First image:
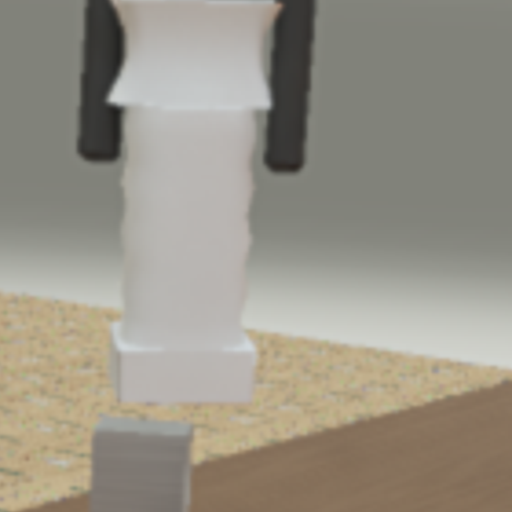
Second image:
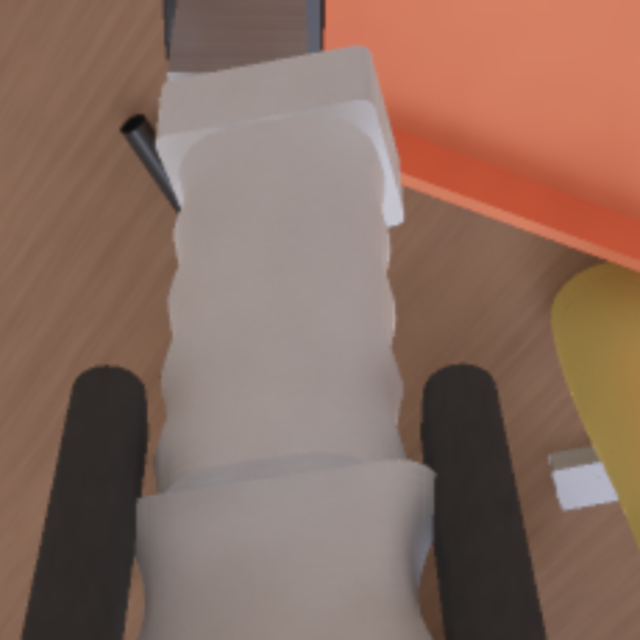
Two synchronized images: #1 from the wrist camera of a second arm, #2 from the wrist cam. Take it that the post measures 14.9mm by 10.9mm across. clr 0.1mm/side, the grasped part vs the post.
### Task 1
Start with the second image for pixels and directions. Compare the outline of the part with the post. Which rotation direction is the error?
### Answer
Counterclockwise

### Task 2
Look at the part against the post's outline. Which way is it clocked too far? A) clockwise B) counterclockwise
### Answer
B

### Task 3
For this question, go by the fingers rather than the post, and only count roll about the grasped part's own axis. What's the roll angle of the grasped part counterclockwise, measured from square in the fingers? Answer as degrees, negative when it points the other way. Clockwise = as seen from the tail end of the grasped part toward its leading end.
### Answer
14

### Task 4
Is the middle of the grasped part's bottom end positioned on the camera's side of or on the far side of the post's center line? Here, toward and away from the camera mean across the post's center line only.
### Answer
camera's side

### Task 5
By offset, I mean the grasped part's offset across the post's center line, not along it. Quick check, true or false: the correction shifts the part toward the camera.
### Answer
False

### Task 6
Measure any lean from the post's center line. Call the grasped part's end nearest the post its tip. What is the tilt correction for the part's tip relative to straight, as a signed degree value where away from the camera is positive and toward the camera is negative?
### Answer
+6°

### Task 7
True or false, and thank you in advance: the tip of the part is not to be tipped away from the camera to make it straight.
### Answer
False

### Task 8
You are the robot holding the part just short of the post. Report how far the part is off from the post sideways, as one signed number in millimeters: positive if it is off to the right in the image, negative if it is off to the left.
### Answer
+4.8 mm

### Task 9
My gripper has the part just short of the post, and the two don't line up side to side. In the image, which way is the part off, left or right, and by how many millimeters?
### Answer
Right, 4.8 mm

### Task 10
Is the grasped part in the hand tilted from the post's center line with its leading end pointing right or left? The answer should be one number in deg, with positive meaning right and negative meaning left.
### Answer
0

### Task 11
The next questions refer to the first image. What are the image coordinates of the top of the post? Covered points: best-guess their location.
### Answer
(144, 425)

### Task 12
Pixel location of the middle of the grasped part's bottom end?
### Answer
(178, 387)

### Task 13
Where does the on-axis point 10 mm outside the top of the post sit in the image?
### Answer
(147, 363)

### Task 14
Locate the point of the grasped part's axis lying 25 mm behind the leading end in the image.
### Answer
(185, 233)

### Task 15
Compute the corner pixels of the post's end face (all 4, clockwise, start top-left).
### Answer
(103, 415), (194, 422), (187, 436), (92, 428)

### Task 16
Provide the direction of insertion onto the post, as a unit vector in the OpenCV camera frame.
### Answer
[-0.06, 0.98, 0.19]

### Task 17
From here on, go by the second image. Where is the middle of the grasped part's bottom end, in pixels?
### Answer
(283, 124)

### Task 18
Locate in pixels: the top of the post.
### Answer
(238, 113)

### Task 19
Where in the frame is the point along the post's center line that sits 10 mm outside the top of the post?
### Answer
(235, 170)

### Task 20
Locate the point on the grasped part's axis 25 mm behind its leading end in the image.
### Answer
(282, 313)

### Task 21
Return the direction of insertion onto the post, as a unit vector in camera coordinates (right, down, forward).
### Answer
[-0.02, -0.52, 0.85]

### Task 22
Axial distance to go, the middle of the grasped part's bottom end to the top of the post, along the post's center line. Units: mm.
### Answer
6.0 mm

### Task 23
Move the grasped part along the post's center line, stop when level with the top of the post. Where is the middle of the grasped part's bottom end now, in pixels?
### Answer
(283, 91)

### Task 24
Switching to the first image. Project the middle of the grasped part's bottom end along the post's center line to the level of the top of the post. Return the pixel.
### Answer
(176, 424)

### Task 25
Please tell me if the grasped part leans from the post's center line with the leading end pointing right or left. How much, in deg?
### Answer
1° right
